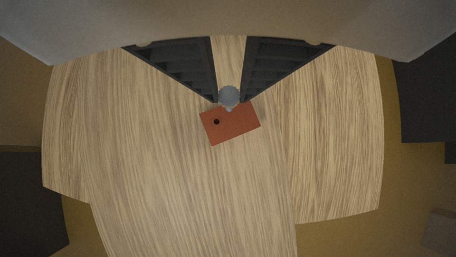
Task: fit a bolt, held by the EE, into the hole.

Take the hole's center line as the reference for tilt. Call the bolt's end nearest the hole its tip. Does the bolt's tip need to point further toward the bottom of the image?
No
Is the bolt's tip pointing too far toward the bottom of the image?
Yes
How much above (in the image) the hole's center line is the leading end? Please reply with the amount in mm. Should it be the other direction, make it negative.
1
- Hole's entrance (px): (216, 121)
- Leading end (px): (229, 108)
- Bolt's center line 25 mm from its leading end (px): (228, 97)
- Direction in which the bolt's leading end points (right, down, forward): [0.01, 0.16, 0.99]
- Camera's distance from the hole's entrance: 22.0 cm
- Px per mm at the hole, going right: 0.8
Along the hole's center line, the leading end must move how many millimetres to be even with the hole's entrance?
Can't tell exactly from nearly end-on: about 75 to 98 mm. A look from the side would help.
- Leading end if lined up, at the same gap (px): (212, 108)
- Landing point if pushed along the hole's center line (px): (227, 121)
